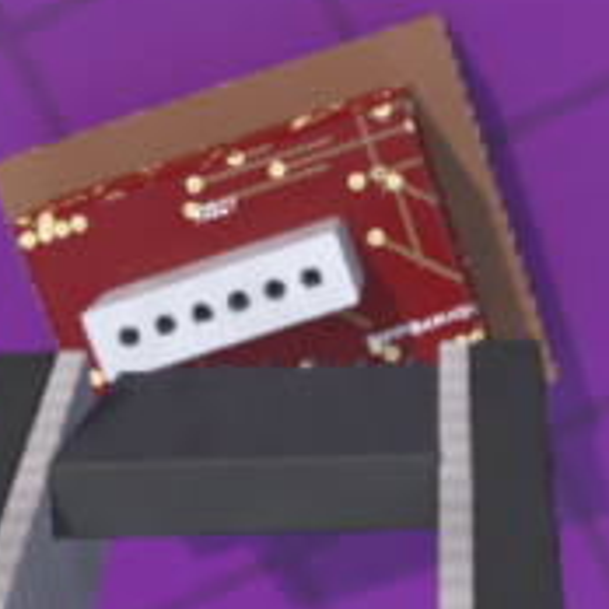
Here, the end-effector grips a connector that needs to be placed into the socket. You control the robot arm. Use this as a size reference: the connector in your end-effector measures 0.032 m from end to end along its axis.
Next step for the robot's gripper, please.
Roll the connector 17 deg anticlockwise, as seen from its back end. Move the connector 10 mm to the left and 2 mm toward the bottom of the picture. Then slide it straight in.
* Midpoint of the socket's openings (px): [219, 308]
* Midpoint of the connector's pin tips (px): [295, 368]
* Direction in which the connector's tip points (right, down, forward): [-0.01, -0.26, 0.97]
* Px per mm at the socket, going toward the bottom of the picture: 10.9

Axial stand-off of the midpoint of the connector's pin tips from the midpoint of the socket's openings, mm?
Can't tell exactly when looking along the axis: roughly 26 to 44 mm. A side view would settle it.
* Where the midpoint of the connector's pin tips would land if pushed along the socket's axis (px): [326, 289]
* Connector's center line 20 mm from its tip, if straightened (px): [266, 441]
